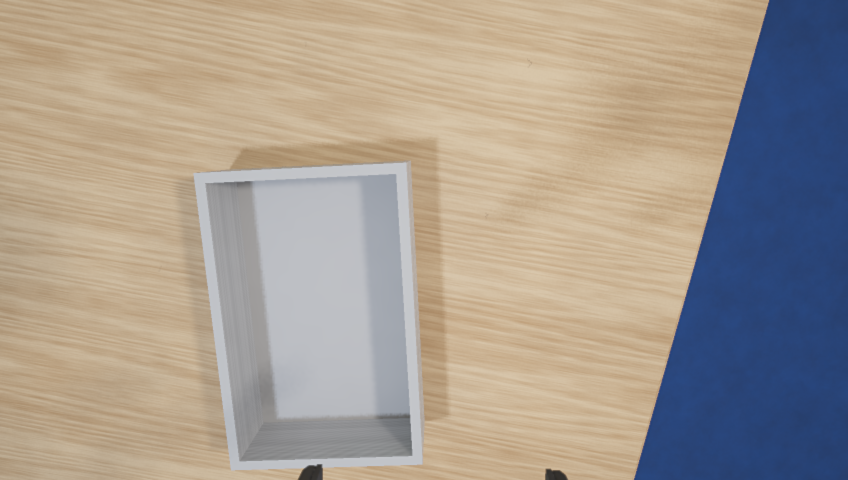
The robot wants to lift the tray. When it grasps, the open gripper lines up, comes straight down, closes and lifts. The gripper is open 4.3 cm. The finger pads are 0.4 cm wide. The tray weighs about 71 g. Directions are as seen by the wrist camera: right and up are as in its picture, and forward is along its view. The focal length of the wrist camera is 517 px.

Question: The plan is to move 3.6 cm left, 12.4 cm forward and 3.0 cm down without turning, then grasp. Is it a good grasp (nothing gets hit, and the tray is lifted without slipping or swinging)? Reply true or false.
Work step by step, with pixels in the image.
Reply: Open fingertips: (295, 413) and (394, 415)
Their height above the table: 2.3 cm
Way in: clear.
Between the pads: nothing. They close 1.0 cm to the side of it.
Answer: false

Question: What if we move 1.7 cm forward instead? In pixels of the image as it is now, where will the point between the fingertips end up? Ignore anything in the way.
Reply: (432, 442)
